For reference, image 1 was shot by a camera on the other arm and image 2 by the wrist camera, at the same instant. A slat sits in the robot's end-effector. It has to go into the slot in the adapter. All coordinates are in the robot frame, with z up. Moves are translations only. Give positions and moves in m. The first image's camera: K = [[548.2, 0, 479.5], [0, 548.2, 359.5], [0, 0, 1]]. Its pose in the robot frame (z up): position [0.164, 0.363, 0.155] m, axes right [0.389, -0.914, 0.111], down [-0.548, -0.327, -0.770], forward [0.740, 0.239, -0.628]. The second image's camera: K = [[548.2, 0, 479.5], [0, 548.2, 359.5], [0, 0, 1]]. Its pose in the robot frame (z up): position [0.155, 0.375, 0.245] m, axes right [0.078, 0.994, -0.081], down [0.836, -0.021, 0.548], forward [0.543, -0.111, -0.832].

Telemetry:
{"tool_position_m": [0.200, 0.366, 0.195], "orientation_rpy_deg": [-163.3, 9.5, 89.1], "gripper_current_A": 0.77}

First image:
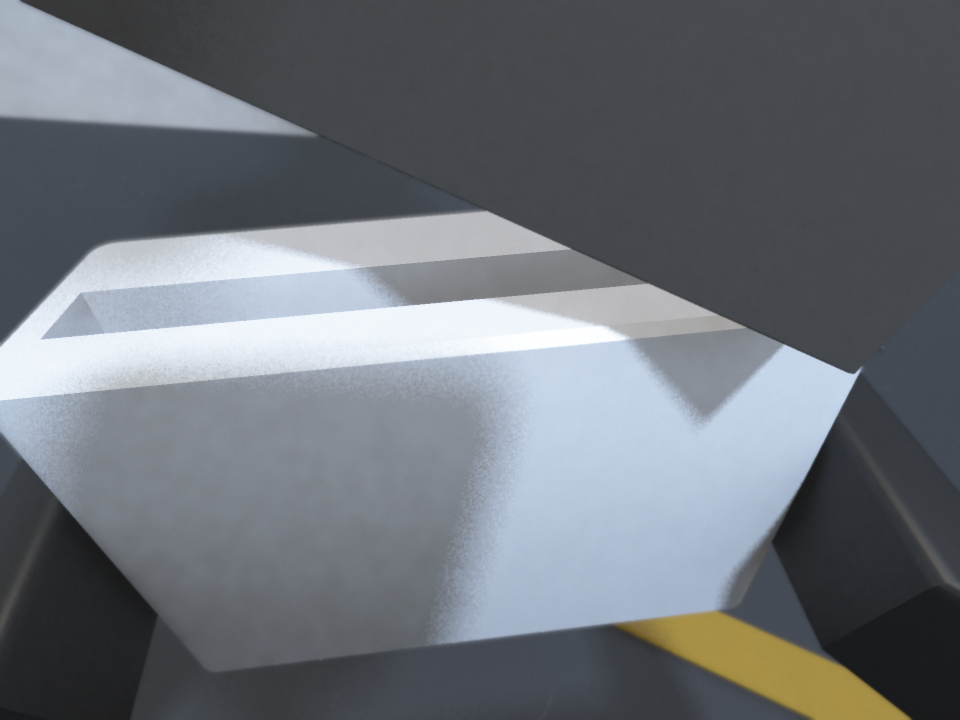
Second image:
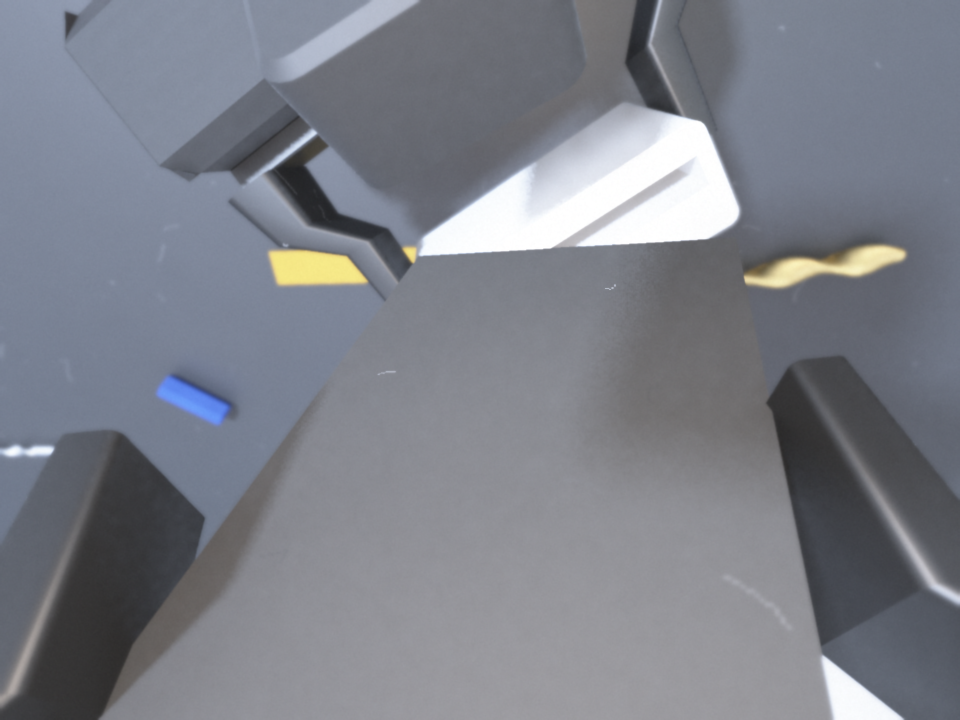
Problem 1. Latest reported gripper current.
0.77 A
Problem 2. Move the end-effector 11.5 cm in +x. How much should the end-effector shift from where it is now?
[0.115, 0.000, 0.000]
